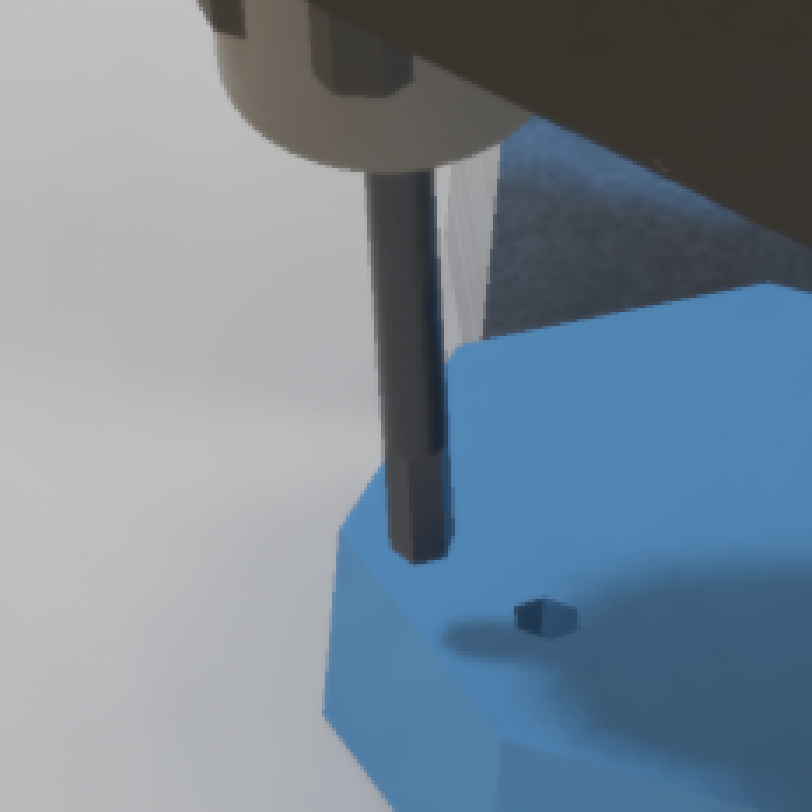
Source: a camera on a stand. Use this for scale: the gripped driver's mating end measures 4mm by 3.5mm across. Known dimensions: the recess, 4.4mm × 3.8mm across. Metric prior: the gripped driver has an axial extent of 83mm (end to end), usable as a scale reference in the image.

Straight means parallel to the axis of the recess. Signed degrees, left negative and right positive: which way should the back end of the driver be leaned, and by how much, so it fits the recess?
+6°
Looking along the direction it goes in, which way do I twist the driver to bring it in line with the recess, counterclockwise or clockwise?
Twist it 18° counterclockwise.
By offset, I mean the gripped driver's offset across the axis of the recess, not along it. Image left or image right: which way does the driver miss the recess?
Image left
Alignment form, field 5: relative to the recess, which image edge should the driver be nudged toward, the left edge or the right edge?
Right edge
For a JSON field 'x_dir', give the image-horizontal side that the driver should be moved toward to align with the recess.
right
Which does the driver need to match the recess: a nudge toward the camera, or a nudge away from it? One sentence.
It needs a nudge away from the camera.
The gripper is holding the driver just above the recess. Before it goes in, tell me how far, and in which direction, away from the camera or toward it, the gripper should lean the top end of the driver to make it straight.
16 degrees, away from the camera
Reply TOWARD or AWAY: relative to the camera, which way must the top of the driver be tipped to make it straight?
AWAY
